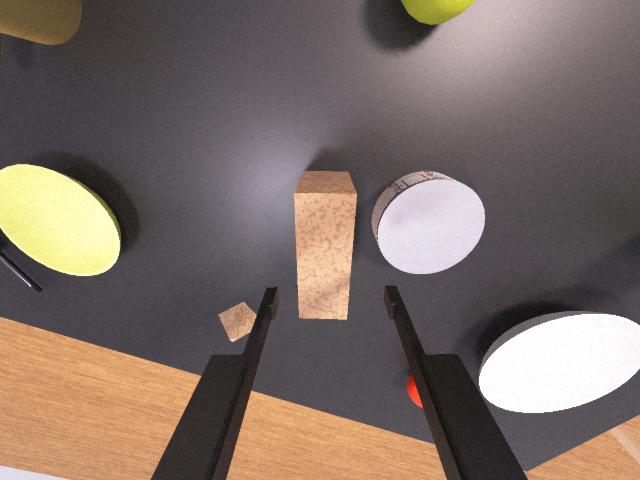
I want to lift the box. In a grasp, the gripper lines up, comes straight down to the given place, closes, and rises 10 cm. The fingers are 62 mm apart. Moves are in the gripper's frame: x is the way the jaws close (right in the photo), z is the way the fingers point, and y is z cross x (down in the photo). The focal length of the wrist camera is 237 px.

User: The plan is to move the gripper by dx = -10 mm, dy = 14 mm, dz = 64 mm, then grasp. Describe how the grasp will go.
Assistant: It's held firmly, and lifts cleanly.

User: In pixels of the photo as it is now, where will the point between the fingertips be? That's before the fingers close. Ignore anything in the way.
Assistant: (318, 257)

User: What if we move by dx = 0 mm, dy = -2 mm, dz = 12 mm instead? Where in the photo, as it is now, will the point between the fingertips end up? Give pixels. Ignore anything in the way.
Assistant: (330, 277)

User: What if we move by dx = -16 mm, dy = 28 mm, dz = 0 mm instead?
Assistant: (306, 327)

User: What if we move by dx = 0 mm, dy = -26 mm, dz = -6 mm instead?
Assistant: (330, 261)

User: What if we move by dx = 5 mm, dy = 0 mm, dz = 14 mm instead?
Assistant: (338, 279)
